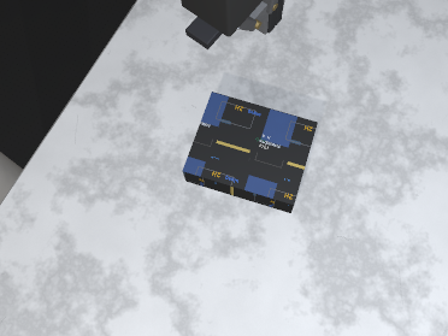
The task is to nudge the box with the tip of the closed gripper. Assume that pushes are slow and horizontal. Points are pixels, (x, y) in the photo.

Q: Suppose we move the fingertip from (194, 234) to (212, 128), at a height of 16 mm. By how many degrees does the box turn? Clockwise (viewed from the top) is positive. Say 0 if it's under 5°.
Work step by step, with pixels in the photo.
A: In the photo, it goes mostly up.
The center of mass is at (251, 152).
The push's line passes left of the center of mass.
Pushing up, left of the center of mass, turns it clockwise.
Answer: 50
